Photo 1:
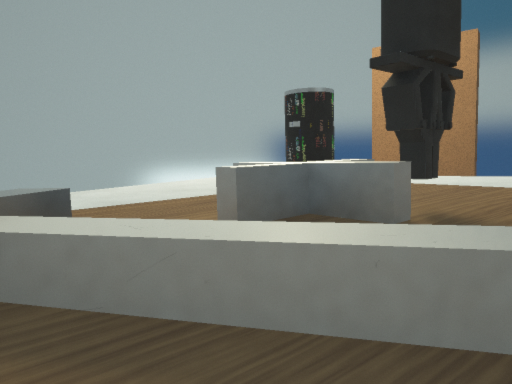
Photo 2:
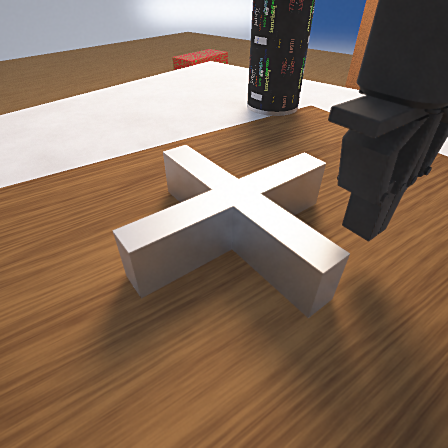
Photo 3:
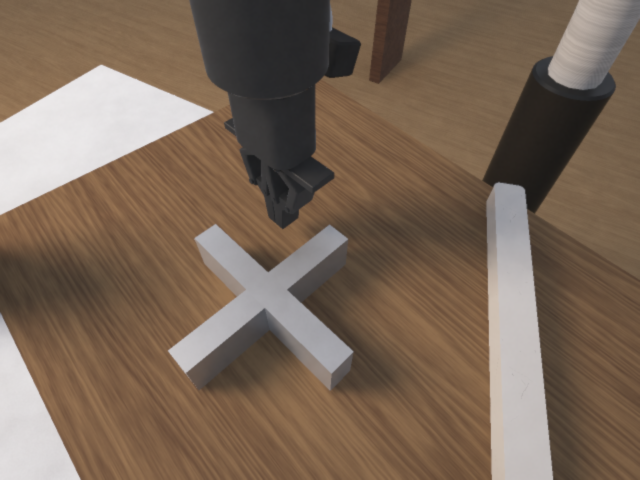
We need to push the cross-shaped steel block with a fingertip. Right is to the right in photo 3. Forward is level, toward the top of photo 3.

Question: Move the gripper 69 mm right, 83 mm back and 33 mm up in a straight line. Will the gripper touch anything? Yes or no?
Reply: Yes
